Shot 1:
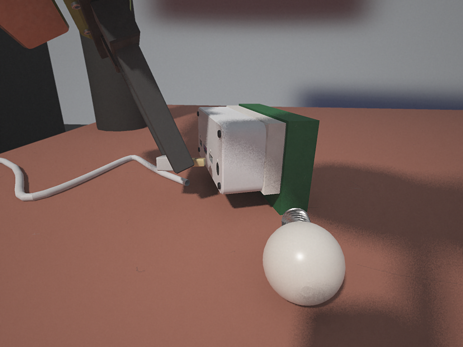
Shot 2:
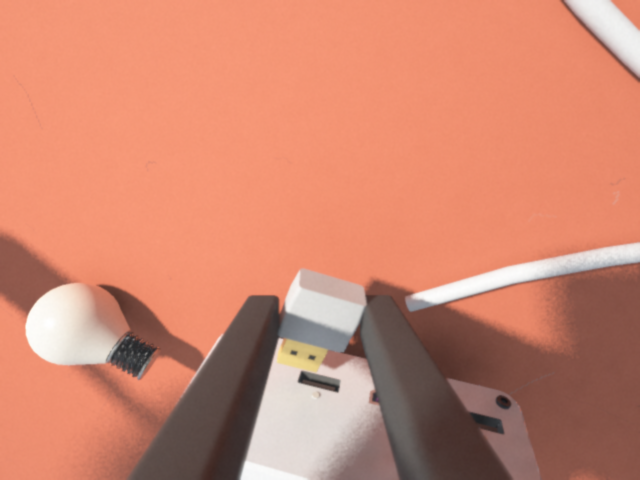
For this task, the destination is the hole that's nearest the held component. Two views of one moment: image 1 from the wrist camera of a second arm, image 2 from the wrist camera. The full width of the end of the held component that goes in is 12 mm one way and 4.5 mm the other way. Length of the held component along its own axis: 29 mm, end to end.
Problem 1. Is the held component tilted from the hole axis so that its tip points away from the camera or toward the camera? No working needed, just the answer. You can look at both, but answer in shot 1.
toward
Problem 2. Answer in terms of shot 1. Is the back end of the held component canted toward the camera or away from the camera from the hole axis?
away
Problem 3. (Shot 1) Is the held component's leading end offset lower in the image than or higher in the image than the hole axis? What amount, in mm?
lower, 2.4 mm
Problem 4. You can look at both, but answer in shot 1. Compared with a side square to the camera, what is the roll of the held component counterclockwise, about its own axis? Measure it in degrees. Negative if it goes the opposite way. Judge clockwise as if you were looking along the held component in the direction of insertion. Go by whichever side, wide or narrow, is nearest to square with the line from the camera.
-6
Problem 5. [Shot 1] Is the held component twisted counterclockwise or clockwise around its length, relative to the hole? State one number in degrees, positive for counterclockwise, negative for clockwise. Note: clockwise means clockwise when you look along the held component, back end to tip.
12
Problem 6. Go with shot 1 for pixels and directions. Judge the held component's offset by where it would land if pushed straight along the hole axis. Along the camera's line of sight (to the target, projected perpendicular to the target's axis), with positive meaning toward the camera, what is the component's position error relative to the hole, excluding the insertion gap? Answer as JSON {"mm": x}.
{"mm": 6.8}
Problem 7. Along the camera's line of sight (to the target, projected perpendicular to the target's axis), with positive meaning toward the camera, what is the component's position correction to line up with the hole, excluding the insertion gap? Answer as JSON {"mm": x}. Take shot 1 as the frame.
{"mm": -6.8}
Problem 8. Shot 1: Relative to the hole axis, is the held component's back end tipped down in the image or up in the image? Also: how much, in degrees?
up, 3°
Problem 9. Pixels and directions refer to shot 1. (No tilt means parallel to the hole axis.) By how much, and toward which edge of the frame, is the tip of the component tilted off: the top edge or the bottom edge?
3° toward the bottom edge
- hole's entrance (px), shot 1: [210, 158]
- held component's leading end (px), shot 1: [204, 161]
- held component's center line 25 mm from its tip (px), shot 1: [166, 162]
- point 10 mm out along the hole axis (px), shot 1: [196, 158]
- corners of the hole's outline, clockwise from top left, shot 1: [209, 152], [212, 157], [212, 164], [209, 158]
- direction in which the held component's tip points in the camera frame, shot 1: [1.00, -0.02, 0.02]
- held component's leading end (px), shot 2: [297, 362]
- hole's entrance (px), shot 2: [319, 381]
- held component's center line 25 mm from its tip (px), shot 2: [327, 298]
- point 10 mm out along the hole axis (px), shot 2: [323, 356]
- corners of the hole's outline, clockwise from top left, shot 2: [301, 369], [341, 379], [338, 393], [296, 382]
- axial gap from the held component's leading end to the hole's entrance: 5.3 mm
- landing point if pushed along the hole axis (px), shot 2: [295, 374]
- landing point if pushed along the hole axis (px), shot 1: [212, 161]
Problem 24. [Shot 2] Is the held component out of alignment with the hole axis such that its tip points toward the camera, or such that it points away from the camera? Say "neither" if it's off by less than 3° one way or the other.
neither
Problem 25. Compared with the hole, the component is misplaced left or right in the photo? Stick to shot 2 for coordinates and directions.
Left
